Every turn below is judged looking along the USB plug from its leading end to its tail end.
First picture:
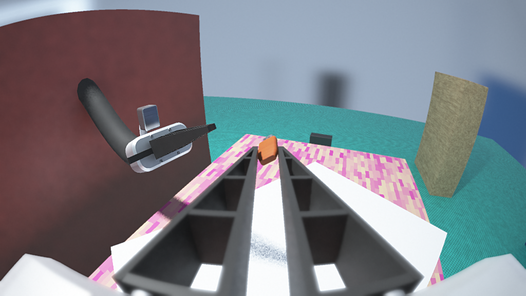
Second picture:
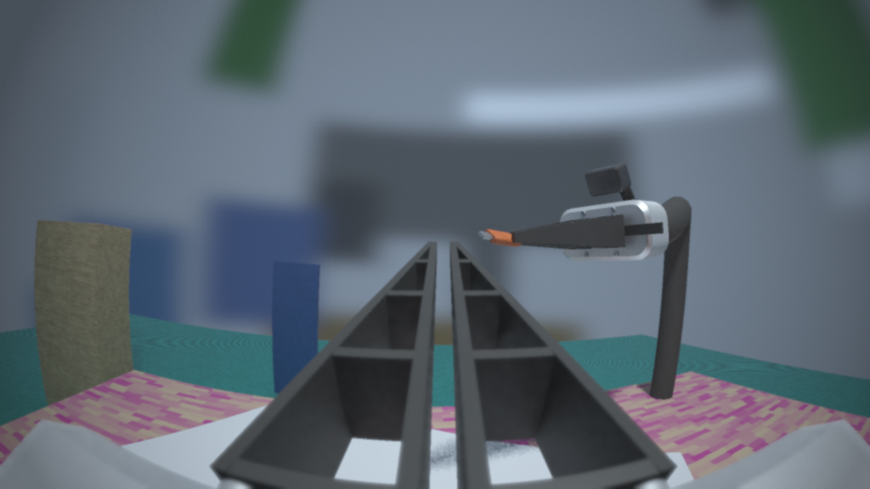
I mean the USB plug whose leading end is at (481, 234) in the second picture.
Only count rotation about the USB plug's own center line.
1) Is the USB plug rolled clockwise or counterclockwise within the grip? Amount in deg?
31 degrees clockwise
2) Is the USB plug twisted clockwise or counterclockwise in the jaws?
Clockwise
